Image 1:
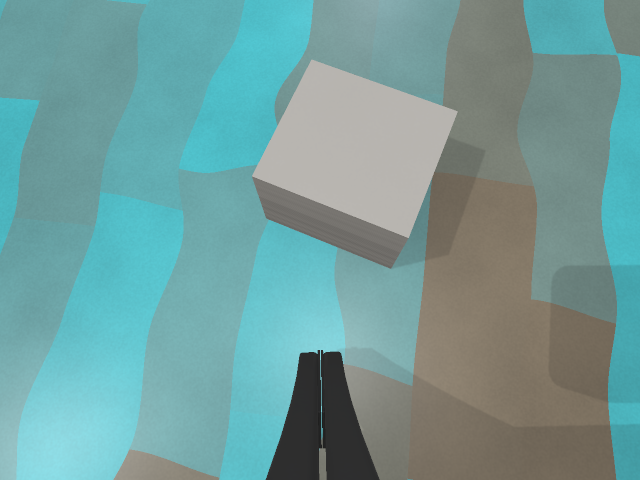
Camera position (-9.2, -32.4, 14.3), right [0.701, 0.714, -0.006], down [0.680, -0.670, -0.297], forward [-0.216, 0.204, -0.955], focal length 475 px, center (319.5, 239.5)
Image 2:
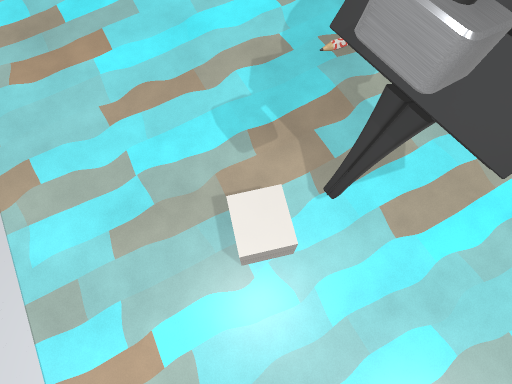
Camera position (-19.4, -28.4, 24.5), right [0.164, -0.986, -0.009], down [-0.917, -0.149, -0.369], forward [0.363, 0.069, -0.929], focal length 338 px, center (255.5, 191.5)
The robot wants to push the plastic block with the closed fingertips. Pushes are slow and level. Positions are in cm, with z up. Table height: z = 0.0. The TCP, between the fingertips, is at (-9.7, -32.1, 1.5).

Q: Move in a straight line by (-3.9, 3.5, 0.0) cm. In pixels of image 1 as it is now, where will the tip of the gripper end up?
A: (313, 181)

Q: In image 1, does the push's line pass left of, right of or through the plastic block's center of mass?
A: Left of it

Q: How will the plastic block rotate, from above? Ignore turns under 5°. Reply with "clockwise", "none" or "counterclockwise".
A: clockwise
